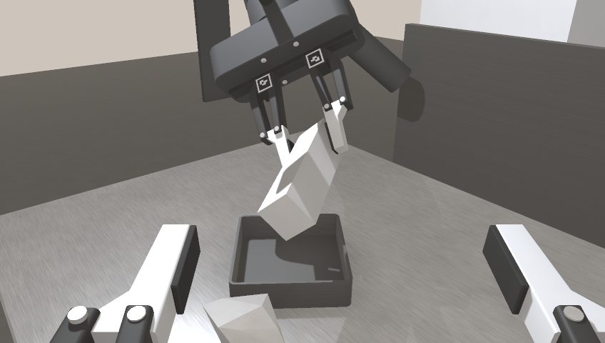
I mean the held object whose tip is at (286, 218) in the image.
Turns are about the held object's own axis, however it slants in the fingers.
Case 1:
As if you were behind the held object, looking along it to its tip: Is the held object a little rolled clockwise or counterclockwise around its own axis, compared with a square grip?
clockwise
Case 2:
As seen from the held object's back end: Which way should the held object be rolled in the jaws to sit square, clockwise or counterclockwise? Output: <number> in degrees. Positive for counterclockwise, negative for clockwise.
15
